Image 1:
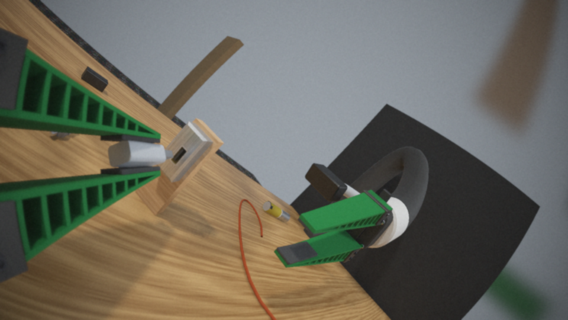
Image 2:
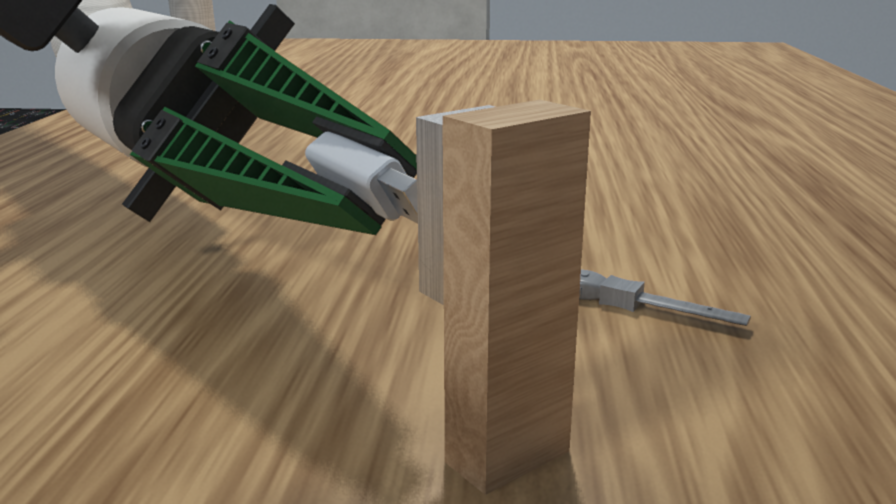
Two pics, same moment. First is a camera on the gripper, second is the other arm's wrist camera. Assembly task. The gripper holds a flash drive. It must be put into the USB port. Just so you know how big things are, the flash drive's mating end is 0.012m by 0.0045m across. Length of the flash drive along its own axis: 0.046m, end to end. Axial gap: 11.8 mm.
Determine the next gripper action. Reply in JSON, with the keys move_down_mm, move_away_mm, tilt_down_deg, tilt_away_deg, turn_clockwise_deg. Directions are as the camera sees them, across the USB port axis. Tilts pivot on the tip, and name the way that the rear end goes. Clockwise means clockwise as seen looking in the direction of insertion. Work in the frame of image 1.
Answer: {"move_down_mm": -0.5, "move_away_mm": -4.3, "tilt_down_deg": 2, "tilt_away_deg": -1, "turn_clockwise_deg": -31}

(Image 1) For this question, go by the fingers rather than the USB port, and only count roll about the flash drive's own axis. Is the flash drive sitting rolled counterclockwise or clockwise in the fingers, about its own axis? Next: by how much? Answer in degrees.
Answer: 15° counterclockwise
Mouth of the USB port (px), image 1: (178, 155)
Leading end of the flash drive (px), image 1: (164, 156)
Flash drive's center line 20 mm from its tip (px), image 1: (147, 155)
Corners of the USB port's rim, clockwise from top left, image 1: (182, 146), (187, 151), (175, 165), (170, 159)
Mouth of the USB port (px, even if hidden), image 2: (442, 205)
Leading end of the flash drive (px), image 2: (421, 204)
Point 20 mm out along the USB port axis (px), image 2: (391, 184)
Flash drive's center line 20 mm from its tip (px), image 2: (377, 182)
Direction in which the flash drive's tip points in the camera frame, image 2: [0.58, 0.32, -0.75]
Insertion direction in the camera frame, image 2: [0.61, 0.29, -0.74]
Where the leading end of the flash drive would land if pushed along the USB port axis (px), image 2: (451, 217)
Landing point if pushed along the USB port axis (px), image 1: (173, 156)

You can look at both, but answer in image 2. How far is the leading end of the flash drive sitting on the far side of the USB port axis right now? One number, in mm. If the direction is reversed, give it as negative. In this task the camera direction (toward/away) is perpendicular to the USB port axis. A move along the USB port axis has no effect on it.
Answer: 4
